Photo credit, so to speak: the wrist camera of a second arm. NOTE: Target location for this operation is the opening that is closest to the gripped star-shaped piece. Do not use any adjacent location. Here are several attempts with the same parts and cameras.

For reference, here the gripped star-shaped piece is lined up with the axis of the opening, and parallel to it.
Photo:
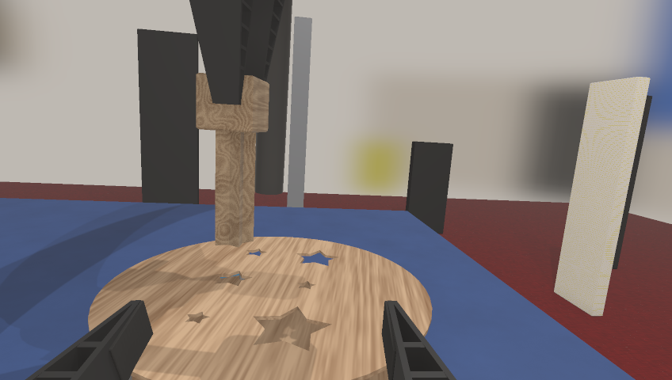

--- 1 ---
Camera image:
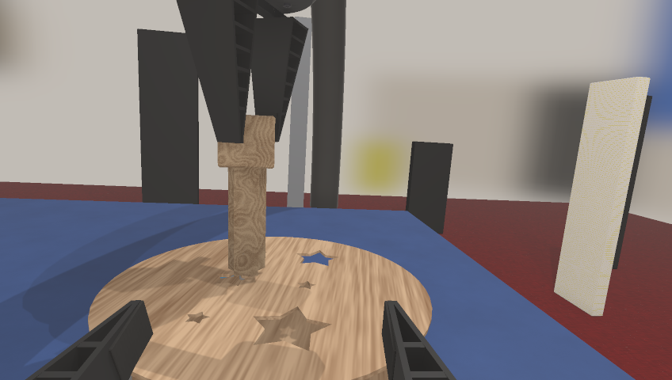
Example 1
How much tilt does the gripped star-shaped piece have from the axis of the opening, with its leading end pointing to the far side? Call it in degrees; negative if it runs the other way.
-0.8

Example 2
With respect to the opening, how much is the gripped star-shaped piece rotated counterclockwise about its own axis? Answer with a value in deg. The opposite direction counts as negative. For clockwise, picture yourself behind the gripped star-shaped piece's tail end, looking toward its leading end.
+16.4

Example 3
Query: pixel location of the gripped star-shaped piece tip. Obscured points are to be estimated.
(246, 270)

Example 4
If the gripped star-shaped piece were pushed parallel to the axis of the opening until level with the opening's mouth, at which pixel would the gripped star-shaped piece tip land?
(246, 275)

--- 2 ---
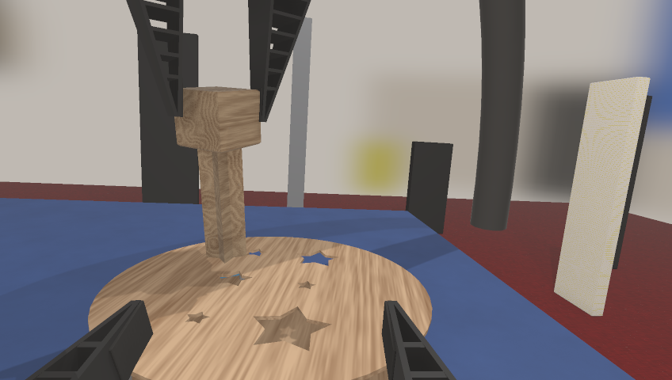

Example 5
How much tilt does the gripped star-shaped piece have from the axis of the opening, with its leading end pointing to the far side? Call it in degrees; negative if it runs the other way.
+8.3

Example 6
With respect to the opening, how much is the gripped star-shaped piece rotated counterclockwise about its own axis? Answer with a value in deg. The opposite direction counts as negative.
-22.0

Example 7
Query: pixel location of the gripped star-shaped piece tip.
(227, 253)

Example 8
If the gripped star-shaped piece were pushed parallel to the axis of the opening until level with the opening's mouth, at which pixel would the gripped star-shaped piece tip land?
(227, 279)

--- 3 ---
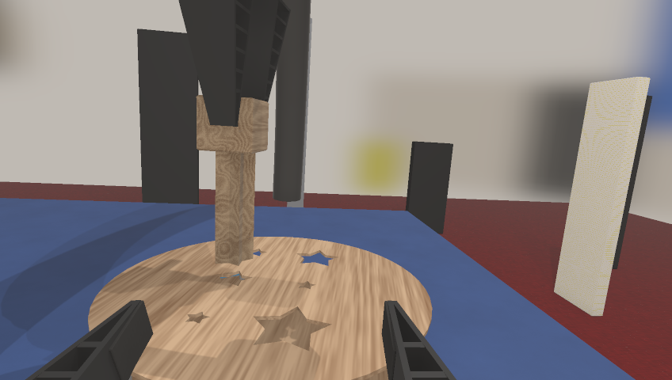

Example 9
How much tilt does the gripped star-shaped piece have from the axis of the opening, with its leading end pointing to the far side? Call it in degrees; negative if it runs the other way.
0.0

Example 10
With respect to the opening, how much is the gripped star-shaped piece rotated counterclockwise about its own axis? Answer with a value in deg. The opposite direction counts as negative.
0.0

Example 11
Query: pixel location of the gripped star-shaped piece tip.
(232, 259)

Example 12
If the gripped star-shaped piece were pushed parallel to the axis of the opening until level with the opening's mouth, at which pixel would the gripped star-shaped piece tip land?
(232, 278)

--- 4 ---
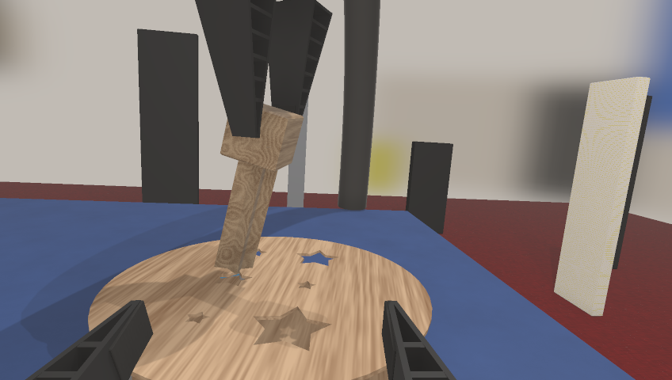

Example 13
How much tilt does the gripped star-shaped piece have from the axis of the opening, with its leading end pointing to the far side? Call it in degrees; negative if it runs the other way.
+8.3

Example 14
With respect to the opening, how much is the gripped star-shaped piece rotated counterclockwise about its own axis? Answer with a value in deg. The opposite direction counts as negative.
-4.0

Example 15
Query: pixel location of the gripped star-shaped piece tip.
(232, 264)

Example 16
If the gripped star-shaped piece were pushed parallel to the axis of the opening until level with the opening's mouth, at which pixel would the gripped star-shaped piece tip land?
(232, 280)

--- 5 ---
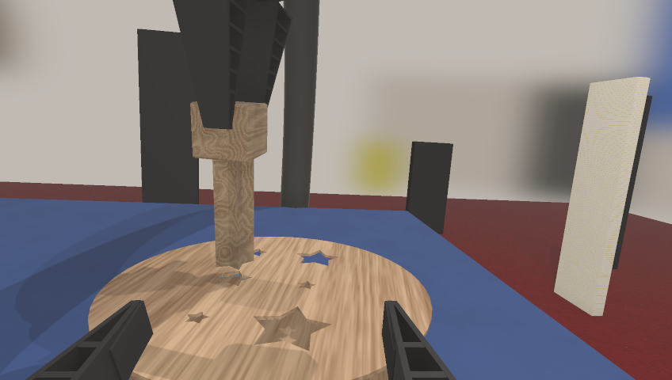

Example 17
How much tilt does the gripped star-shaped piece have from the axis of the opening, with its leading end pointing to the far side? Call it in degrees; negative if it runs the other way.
+5.9

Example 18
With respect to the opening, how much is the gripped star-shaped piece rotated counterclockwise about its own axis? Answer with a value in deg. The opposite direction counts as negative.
-3.0

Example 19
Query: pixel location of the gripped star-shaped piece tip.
(234, 261)

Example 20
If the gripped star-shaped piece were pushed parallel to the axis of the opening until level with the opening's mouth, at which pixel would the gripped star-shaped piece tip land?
(233, 276)
